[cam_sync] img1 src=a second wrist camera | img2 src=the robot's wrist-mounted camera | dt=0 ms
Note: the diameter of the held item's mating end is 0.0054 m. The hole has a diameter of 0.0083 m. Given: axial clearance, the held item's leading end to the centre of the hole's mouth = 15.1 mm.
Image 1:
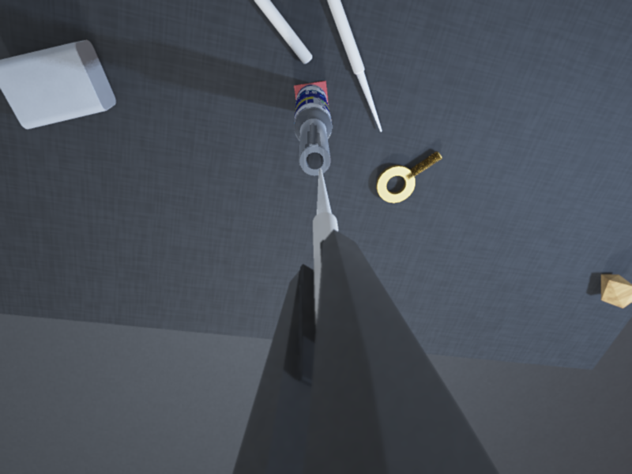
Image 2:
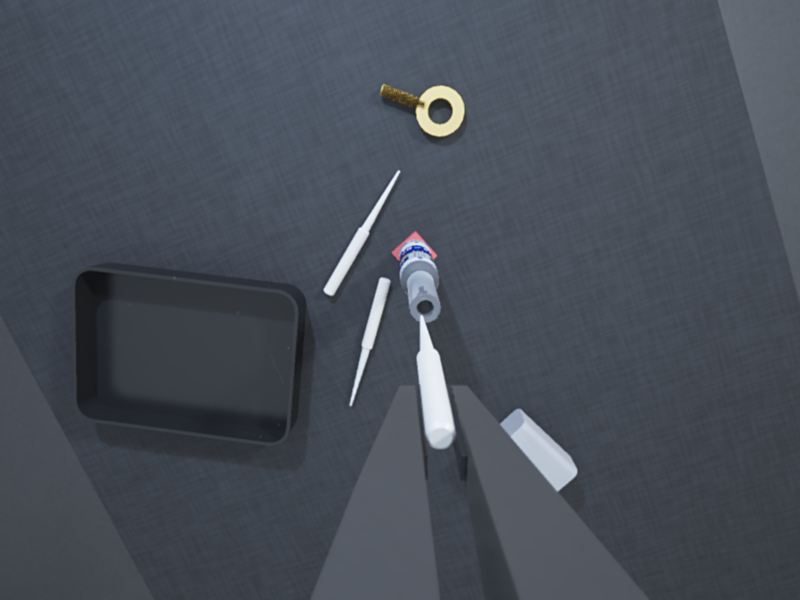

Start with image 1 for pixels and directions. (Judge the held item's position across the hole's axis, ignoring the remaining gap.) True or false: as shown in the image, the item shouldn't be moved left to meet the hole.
False
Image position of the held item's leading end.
(320, 169)
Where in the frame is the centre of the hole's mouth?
(314, 161)
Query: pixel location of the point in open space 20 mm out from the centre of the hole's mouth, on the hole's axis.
(315, 177)
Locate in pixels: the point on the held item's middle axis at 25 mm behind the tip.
(322, 193)
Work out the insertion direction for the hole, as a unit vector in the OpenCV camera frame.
[-0.01, -0.50, 0.87]
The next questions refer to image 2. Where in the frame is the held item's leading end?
(421, 316)
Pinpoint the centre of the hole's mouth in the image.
(425, 308)
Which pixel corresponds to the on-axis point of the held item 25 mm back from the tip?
(424, 336)
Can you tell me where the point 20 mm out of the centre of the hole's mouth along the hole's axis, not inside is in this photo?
(427, 321)
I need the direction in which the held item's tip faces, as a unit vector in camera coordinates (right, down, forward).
[0.00, -0.27, 0.96]
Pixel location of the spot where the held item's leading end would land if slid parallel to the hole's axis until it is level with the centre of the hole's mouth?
(419, 306)
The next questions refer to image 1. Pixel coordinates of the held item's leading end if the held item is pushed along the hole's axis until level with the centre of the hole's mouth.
(319, 157)
